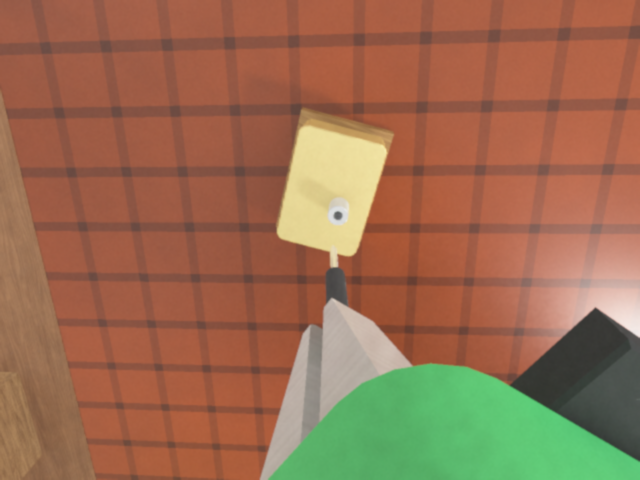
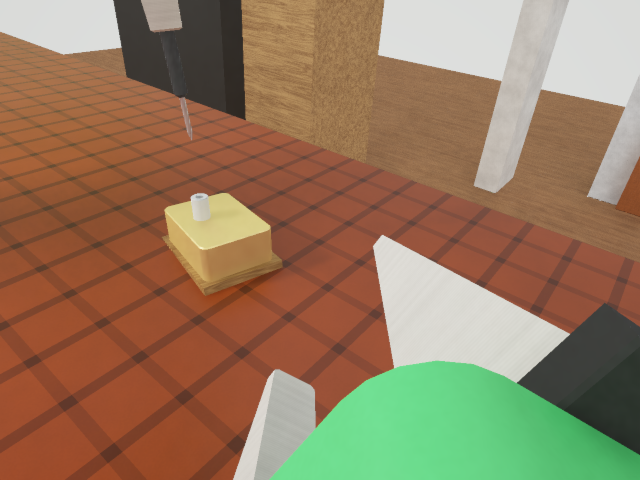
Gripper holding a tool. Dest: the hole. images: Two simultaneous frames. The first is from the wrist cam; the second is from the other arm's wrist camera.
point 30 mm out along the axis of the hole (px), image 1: [334, 240]
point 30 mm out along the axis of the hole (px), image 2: [192, 146]
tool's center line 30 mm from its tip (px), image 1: [335, 282]

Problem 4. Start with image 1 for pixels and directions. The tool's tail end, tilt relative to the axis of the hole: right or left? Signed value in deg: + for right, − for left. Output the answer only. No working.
5.4

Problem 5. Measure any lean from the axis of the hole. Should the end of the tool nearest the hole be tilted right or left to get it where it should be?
right
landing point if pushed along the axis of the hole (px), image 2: [199, 196]

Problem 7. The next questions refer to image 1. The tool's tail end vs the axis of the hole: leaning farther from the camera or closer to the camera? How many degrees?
farther, 0.7 degrees
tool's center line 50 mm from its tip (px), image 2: [168, 41]
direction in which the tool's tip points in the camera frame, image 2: [0.06, 0.84, 0.54]
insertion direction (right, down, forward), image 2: [-0.02, 0.87, 0.49]
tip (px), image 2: [191, 140]
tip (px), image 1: [332, 245]
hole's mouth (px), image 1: [337, 215]
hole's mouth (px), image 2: [199, 196]
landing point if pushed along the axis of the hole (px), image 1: [337, 217]
